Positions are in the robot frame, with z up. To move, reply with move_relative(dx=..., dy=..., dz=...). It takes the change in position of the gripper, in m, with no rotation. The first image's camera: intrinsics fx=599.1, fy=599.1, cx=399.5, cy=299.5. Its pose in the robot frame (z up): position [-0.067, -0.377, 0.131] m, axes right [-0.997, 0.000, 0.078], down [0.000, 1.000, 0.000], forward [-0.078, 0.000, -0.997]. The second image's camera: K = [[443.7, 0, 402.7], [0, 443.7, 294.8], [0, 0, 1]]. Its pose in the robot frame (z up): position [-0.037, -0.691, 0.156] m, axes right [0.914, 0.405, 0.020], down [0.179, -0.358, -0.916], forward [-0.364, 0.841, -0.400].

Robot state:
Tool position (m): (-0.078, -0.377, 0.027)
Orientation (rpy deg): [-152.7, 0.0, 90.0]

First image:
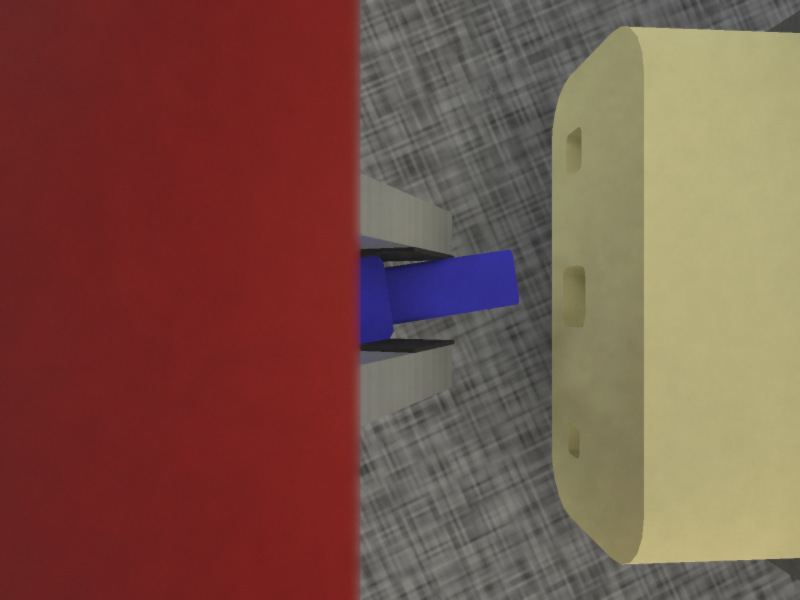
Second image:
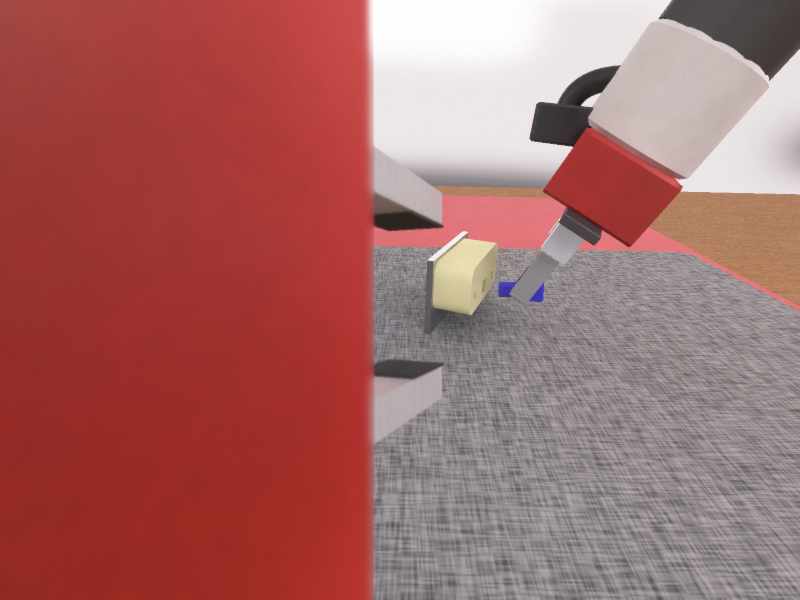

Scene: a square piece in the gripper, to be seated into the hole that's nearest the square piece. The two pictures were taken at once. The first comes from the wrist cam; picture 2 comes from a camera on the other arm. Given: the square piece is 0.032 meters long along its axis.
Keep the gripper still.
move_relative(dx=0.000, dy=0.000, dz=0.000)
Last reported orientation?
[-152.7, 0.0, 90.0]
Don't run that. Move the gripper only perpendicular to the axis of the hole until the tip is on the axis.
move_relative(dx=0.000, dy=0.003, dz=0.000)
